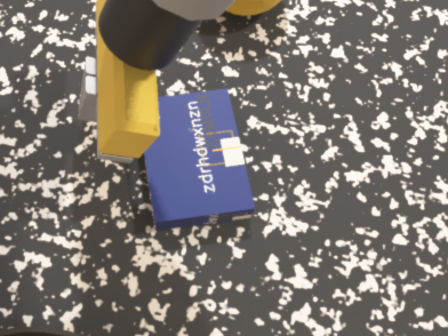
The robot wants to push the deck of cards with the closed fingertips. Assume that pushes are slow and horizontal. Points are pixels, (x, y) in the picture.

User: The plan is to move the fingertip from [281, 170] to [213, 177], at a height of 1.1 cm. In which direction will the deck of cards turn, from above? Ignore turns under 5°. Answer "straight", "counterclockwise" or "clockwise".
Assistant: clockwise
